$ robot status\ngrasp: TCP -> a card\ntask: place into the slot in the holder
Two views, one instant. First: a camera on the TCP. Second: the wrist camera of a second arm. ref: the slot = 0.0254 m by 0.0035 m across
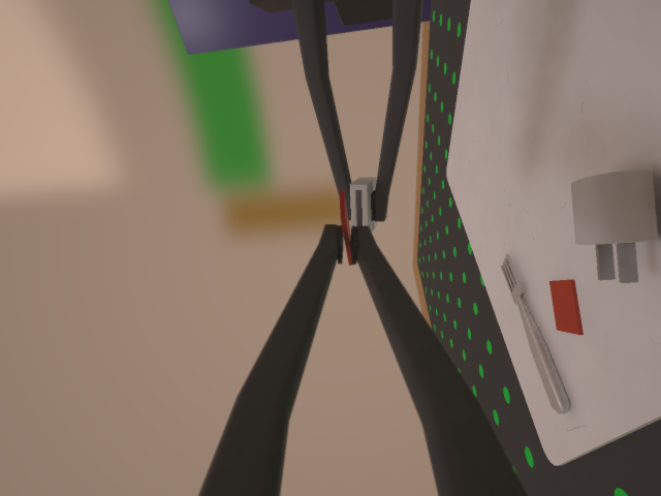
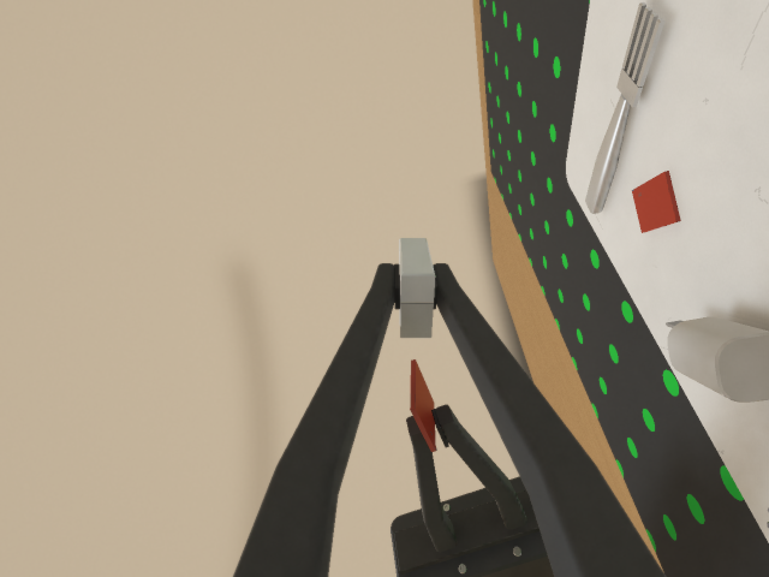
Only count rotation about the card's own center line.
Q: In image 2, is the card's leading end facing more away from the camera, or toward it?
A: toward

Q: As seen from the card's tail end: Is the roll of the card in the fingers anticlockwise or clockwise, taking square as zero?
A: anticlockwise

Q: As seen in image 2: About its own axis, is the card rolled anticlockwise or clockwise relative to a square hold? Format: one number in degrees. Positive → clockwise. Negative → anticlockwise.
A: 13
